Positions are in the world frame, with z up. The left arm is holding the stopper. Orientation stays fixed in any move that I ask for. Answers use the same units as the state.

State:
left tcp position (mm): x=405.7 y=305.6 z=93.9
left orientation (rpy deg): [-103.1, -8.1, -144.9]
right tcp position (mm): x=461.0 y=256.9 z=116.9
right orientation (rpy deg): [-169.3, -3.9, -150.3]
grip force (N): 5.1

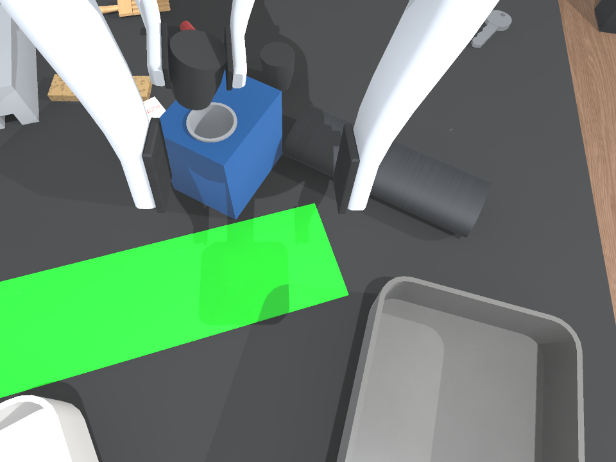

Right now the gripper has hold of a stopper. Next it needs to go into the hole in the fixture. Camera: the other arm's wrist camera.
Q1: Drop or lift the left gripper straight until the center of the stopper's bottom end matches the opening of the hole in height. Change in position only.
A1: x=0.0 y=0.0 z=-20.5
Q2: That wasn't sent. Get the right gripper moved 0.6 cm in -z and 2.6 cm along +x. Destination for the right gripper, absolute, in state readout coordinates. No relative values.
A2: x=487.0 y=256.9 z=110.9
